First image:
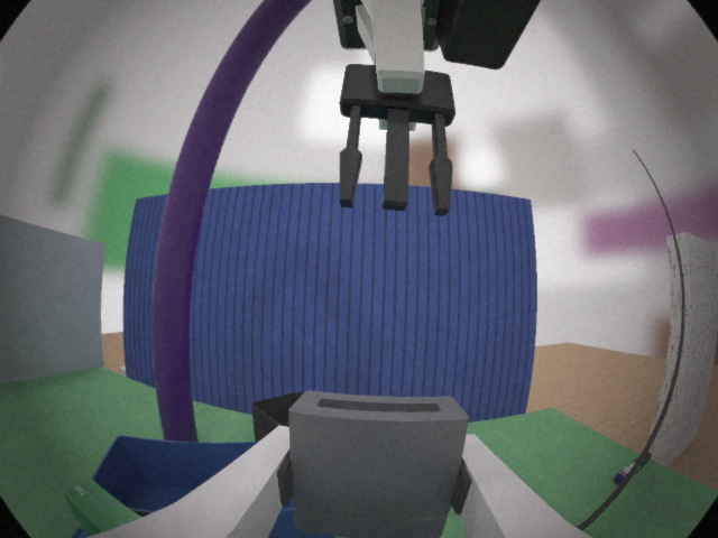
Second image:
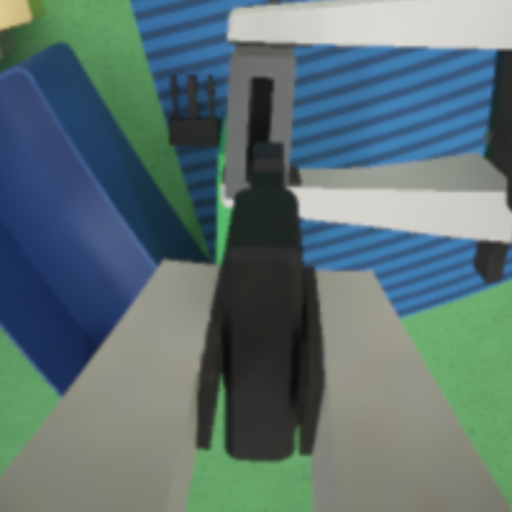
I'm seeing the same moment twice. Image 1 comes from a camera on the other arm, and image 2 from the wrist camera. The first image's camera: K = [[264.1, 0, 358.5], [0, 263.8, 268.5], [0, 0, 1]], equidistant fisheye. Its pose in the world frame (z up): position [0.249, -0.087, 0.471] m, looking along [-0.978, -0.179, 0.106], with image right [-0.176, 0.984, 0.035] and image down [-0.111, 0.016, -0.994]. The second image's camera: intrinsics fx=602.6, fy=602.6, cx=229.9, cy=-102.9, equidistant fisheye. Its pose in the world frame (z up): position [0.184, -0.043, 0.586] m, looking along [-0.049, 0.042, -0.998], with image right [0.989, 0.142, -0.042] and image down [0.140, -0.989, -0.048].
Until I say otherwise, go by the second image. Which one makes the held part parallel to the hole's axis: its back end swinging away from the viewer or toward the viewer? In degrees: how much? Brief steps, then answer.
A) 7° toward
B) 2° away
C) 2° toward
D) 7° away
If it were straight, the held part would be seen about 26° from end-on
It's seen about 24° from end-on
Its back end leans 26 - 24 = 2° toward the viewer, so its tip points away from the viewer
Answer: B

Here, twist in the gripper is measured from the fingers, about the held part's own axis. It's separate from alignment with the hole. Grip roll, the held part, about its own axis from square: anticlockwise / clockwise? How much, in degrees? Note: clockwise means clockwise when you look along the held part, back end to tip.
3° anticlockwise

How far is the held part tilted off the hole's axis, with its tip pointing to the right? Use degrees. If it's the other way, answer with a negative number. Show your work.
Tip at x=268, y=208
30 mm back along its center line: x=264, y=301
If it were straight, that would be at x=263, y=308
The difference has a component of 0.5 px to the right
At about 8.12 px/mm, that's 0.5 / 8.12 = 0.1 mm
Its back end leans asin(0.1 / 30) = 0° that way
Answer: 0

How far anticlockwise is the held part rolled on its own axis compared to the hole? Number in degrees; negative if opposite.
+3

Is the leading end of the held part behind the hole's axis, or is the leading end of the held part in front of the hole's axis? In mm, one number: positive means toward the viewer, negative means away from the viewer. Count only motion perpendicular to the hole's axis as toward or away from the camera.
+1.7

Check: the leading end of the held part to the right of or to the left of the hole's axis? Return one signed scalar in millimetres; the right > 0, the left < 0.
+3.1

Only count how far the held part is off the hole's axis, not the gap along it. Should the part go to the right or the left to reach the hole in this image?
The left

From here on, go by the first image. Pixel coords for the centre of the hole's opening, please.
x=379, y=406

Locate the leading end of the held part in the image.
x=394, y=207

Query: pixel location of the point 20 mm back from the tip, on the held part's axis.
x=397, y=135

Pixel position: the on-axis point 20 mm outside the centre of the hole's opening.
x=383, y=321

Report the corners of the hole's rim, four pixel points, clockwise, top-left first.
x=321, y=398, x=437, y=403, x=442, y=411, x=315, y=406

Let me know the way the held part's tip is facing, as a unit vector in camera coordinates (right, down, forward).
[-0.08, 0.99, -0.14]

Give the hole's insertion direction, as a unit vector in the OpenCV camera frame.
[-0.04, 0.99, -0.14]

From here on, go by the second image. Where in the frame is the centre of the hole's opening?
x=259, y=132

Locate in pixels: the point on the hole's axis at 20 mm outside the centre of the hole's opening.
x=255, y=162

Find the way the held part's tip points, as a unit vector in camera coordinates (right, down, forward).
[0.07, 0.09, 0.99]

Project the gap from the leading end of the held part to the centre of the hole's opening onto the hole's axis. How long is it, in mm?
45.0 mm

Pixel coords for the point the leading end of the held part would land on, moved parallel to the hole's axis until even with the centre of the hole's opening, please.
x=272, y=126

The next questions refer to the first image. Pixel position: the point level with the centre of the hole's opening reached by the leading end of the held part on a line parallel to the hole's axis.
x=386, y=412
